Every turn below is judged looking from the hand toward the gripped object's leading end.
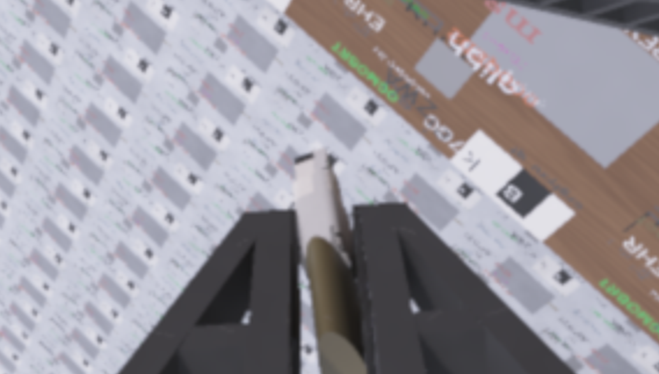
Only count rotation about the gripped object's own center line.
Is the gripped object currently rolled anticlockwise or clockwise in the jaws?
anticlockwise
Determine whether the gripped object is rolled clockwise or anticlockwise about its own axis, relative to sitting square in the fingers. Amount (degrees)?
17° anticlockwise
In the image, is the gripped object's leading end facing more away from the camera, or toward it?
away
